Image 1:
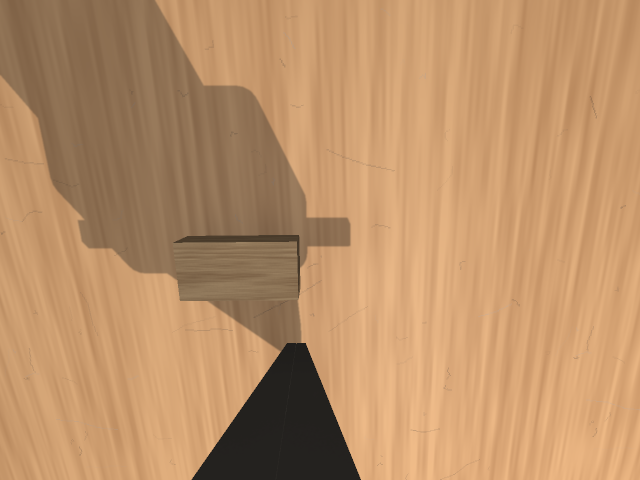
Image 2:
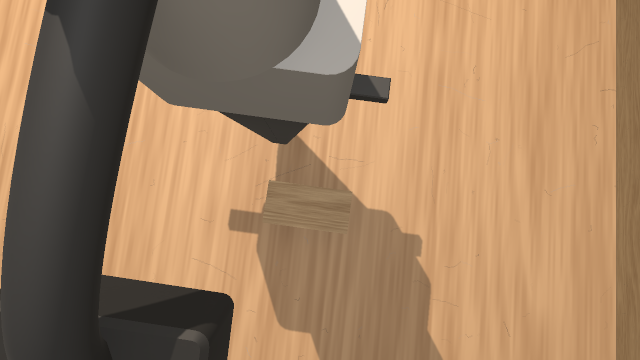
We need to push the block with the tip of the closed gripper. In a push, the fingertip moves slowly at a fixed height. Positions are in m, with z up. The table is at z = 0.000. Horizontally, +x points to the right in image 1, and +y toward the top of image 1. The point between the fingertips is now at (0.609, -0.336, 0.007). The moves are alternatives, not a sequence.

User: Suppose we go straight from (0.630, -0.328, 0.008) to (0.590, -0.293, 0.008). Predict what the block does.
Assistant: It slides, and turns counterclockwise by about 15° (seen from above).

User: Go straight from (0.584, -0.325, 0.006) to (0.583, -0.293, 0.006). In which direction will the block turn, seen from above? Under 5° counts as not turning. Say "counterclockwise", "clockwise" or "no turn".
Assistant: no turn

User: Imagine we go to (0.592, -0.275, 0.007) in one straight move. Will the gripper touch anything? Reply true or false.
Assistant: true

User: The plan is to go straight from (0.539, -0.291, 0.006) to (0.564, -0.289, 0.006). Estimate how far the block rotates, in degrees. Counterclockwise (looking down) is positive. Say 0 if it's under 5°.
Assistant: 0

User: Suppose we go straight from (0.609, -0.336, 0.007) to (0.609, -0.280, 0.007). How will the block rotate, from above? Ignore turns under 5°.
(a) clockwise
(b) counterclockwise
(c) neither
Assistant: b

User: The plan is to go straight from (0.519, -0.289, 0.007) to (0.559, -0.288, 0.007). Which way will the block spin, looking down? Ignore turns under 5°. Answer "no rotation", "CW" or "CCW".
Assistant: no rotation

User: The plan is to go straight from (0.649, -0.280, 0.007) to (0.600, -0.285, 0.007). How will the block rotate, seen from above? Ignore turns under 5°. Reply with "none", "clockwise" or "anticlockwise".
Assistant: none

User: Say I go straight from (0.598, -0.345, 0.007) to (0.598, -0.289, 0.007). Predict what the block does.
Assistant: It slides, and turns counterclockwise by about 30° (seen from above).

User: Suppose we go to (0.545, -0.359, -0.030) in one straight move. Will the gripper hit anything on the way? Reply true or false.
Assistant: true

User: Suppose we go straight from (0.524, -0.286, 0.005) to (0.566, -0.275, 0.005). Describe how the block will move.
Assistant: It slides, and turns clockwise by about 10° (seen from above).
